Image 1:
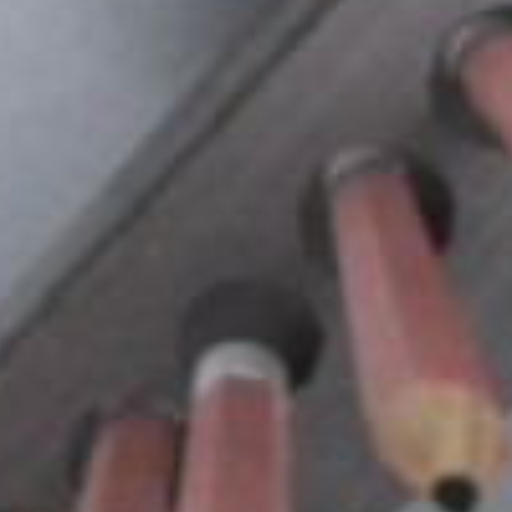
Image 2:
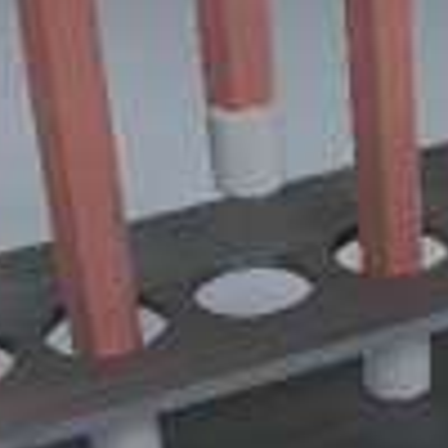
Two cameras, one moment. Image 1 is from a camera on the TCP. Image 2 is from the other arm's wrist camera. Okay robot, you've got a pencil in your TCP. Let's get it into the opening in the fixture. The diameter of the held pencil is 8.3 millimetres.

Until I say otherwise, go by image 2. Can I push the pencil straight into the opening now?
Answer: Yes. It's lined up and straight, so guide it straight in.
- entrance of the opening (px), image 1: [249, 342]
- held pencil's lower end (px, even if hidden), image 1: [241, 379]
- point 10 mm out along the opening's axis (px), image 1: [248, 367]
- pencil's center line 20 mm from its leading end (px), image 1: [238, 440]
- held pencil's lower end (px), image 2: [250, 187]
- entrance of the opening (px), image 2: [252, 283]
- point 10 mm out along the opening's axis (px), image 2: [244, 206]
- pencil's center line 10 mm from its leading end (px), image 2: [242, 105]
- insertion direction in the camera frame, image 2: [0.06, 0.91, 0.41]
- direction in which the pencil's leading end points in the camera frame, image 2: [0.06, 0.91, 0.41]
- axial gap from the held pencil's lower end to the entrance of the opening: 12 mm
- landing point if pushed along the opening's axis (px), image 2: [259, 281]
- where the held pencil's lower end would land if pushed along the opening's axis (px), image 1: [242, 349]
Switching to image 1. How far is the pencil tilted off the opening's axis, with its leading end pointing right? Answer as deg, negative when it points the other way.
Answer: 0
